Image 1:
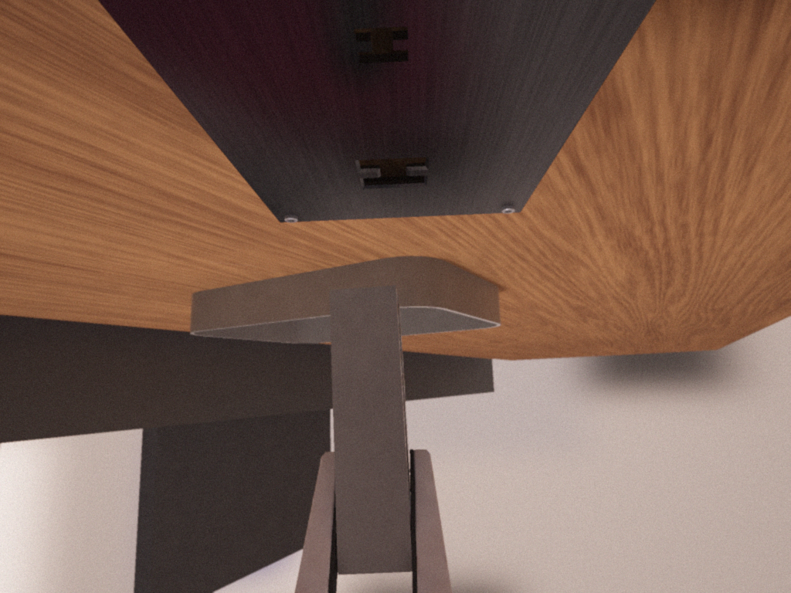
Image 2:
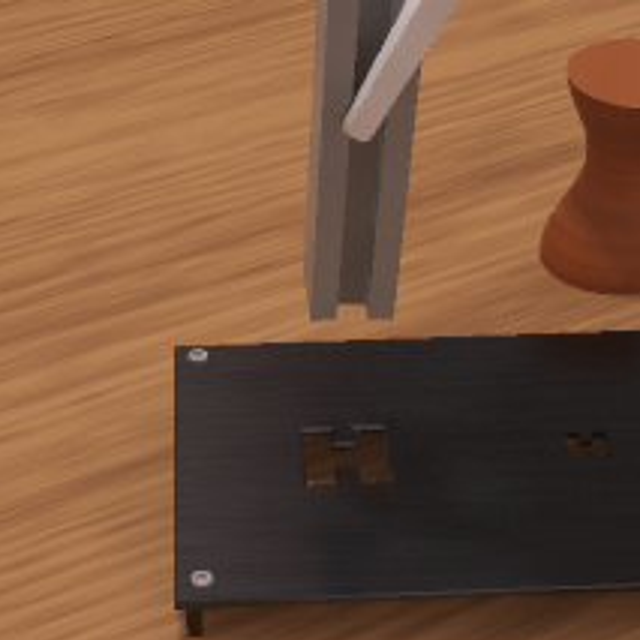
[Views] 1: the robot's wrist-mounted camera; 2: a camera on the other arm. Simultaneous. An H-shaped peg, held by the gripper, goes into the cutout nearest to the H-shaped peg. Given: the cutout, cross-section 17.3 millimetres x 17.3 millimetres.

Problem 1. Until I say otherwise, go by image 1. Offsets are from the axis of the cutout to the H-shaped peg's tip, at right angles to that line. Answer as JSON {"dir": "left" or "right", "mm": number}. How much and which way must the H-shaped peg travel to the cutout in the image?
{"dir": "right", "mm": 8.1}

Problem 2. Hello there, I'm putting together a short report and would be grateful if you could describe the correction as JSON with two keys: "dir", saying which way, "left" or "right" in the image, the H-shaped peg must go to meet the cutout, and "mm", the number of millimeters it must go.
{"dir": "right", "mm": 8.1}

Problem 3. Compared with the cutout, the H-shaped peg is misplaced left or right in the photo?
Left

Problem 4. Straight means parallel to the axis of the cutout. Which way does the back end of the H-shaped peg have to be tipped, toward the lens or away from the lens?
Away from the lens
